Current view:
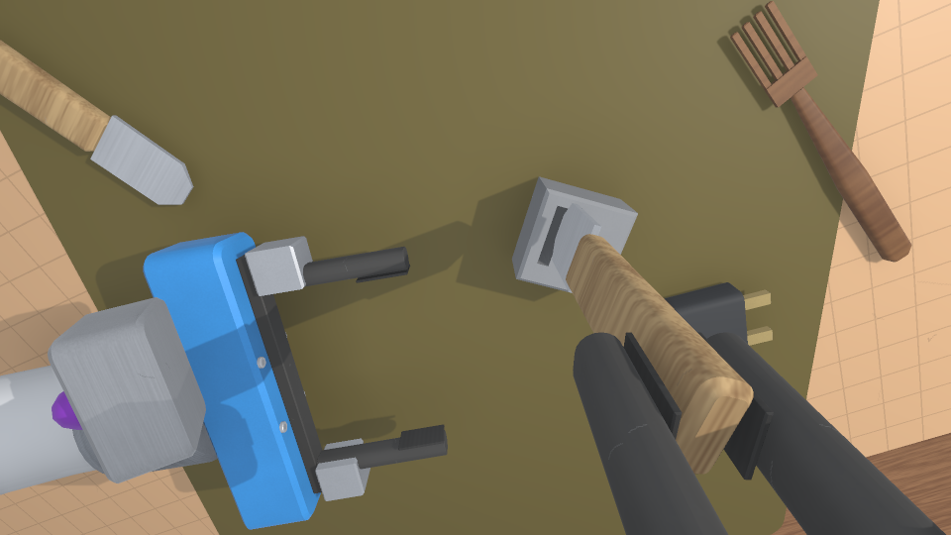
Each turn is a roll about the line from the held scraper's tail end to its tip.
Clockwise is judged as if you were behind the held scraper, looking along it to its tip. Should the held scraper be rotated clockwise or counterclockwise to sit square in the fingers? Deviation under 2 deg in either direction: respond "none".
counterclockwise

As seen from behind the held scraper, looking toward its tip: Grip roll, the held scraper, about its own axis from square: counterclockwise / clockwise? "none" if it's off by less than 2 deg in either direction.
clockwise
